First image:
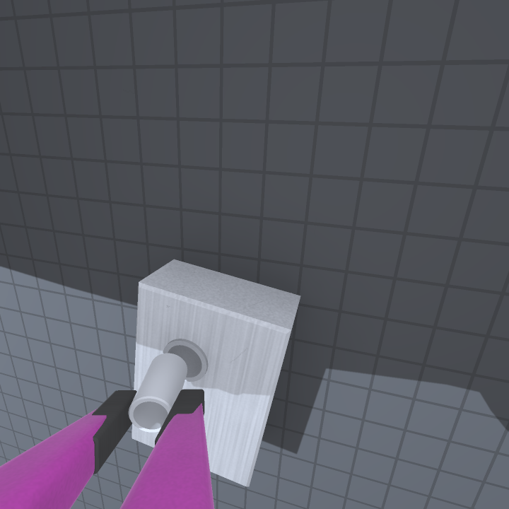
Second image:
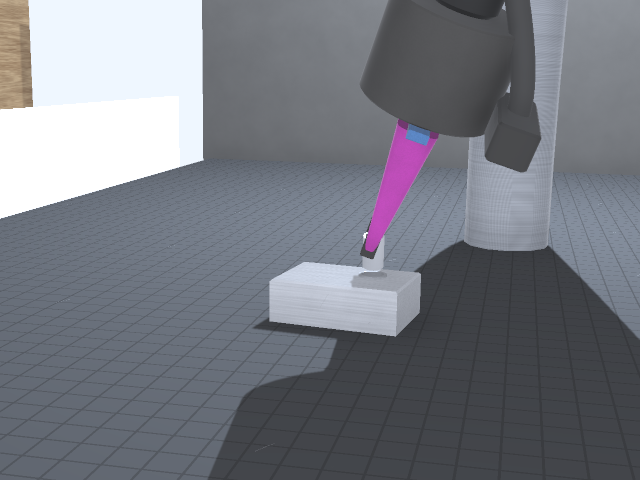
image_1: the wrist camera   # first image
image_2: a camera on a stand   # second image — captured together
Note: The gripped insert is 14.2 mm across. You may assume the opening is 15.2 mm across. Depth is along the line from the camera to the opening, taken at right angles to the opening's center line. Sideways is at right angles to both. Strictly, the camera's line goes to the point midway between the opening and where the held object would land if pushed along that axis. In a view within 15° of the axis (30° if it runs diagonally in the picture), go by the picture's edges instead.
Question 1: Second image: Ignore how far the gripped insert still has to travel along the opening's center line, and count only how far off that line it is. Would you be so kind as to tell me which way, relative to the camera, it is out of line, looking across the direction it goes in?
Away from the camera
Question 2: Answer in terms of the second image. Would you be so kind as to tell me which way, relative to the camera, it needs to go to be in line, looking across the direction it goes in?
Toward the camera
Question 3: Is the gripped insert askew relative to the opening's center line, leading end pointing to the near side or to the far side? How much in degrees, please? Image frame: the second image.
16 degrees to the far side
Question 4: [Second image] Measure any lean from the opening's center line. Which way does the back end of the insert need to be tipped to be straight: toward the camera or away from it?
The back end needs to be tipped away from the camera.
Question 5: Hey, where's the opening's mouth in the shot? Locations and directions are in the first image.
(184, 361)
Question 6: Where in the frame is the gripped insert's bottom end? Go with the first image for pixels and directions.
(169, 369)
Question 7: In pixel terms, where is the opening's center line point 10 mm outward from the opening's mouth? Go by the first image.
(171, 379)
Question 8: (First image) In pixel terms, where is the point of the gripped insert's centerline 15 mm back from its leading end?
(157, 398)
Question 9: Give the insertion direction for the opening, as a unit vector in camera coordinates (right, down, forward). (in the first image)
[0.26, -0.31, 0.91]
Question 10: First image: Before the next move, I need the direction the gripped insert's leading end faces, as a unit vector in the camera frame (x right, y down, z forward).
[-0.02, -0.29, 0.96]
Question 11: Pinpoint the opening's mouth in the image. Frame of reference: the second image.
(372, 274)
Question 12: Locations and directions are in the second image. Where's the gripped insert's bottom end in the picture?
(372, 265)
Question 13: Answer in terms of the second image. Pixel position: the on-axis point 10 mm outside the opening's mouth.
(373, 259)
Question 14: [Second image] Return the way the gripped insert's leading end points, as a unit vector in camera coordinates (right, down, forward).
[0.00, 0.89, 0.45]
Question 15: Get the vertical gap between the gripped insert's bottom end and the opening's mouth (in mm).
4.8
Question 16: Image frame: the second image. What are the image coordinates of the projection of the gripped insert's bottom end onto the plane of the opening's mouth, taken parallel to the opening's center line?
(372, 272)
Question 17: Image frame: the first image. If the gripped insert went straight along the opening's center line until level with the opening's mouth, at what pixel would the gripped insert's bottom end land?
(175, 361)
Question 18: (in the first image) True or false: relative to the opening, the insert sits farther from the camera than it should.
True
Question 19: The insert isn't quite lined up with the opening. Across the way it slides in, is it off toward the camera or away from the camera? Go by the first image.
away
